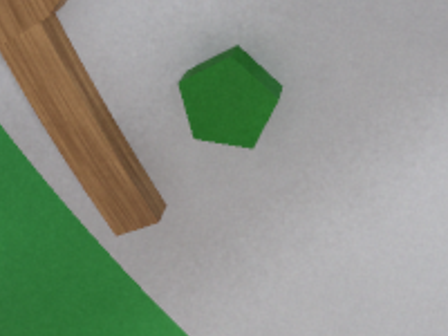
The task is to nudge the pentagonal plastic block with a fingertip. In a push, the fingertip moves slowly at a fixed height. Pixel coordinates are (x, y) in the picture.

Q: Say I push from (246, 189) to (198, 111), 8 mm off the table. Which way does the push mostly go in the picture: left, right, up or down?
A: up

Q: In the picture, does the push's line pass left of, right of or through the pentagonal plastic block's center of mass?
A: Left of it

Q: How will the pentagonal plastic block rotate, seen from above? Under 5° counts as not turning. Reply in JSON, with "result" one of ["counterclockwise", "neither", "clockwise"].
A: {"result": "clockwise"}
